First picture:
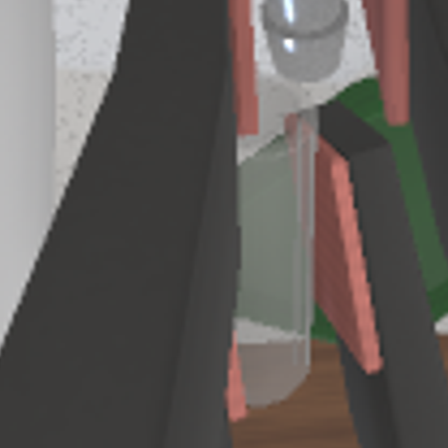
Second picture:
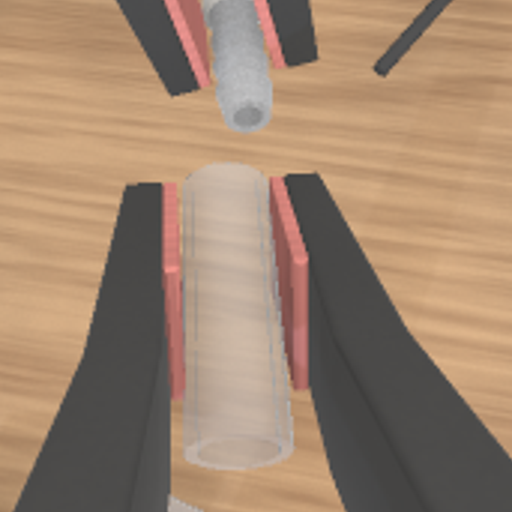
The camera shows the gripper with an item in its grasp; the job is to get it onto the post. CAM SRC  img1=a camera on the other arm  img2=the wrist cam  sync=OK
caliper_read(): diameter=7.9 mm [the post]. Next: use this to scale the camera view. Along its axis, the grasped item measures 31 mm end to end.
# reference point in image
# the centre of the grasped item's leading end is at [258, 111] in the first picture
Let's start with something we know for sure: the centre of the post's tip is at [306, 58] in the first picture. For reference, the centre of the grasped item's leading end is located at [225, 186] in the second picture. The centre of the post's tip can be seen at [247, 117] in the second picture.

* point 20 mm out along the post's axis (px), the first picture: [314, 238]
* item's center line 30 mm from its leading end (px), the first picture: [257, 343]
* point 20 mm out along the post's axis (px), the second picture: [266, 248]
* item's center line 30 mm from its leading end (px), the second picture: [238, 438]
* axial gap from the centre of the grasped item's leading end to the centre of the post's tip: 7.8 mm
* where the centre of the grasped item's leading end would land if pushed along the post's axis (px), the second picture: [220, 139]
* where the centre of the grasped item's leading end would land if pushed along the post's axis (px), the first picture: [254, 39]

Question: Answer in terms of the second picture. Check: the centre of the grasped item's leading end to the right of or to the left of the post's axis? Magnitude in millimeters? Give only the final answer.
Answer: left, 3.9 mm

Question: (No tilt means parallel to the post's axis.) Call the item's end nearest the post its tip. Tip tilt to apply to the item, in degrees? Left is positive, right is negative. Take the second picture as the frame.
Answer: +2°

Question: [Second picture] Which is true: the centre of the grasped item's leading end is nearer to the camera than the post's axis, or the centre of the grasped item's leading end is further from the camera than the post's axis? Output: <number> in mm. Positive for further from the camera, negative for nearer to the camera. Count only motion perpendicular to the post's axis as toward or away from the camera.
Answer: 3.8

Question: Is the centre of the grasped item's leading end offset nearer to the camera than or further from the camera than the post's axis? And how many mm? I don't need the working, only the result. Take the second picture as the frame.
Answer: further, 3.8 mm

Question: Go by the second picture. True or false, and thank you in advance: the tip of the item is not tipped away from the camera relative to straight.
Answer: True

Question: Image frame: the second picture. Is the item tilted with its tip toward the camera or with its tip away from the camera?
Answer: It's tilted 3° with its tip toward the camera.
